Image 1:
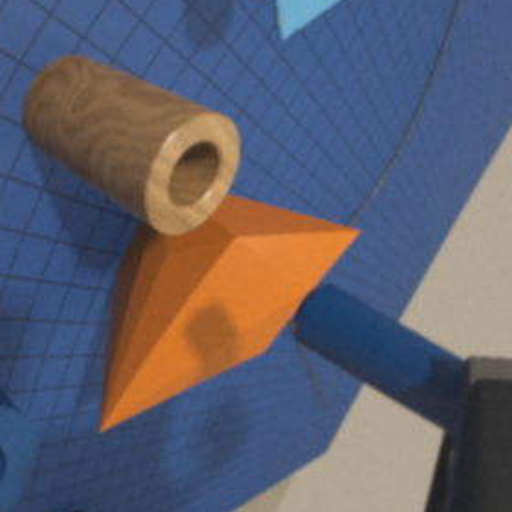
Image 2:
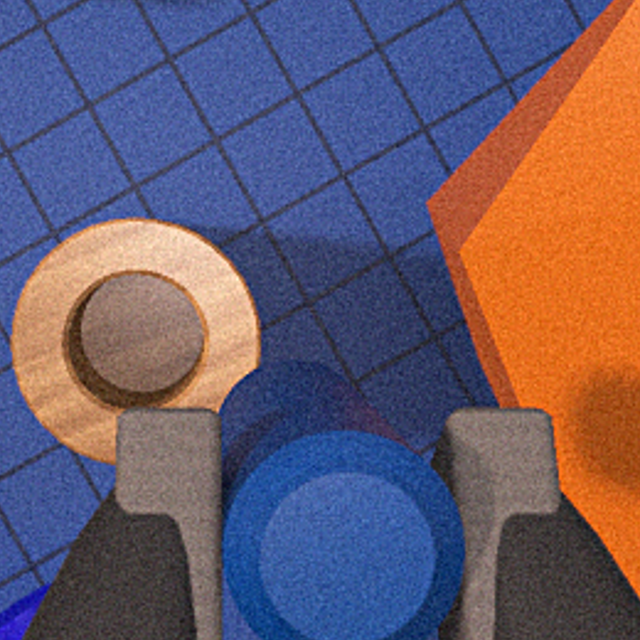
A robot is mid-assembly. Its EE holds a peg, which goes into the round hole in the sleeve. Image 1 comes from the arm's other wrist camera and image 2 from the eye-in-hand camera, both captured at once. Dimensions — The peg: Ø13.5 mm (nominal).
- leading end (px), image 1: (307, 307)
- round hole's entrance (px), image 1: (196, 176)
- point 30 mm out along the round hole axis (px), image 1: (310, 239)
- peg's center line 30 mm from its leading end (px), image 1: (437, 385)
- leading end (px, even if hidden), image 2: (291, 435)
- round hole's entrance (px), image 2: (136, 343)
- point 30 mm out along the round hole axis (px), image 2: (122, 369)
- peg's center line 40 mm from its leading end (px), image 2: (332, 525)
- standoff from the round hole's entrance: 32 mm
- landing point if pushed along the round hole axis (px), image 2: (273, 394)
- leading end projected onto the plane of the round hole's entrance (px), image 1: (194, 237)
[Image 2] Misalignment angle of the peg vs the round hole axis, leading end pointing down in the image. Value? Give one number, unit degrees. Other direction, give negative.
0
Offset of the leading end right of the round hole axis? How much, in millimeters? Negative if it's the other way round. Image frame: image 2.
15
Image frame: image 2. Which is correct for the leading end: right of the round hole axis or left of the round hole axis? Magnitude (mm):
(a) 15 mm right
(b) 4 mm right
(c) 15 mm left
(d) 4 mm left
a
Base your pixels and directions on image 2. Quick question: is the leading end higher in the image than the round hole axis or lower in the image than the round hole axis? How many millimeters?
lower, 6 mm
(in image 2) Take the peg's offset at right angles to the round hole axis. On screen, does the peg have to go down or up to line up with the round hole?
Up
